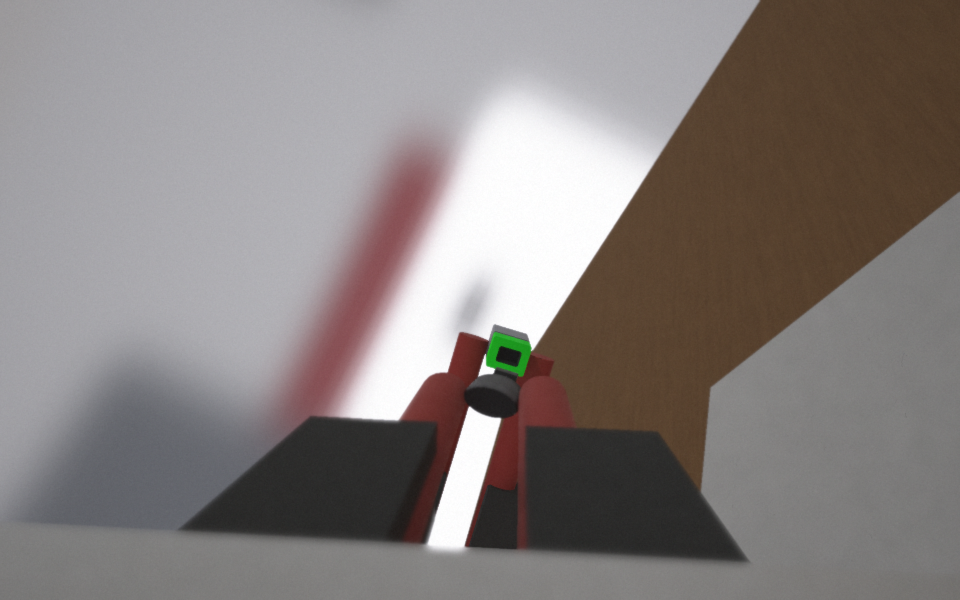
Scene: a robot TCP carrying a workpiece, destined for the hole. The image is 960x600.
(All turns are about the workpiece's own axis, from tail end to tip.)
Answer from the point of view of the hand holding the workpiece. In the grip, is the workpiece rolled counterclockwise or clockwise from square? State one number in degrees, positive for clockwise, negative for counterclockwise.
15.0

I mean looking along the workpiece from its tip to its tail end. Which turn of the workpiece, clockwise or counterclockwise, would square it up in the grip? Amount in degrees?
clockwise, 15.0°
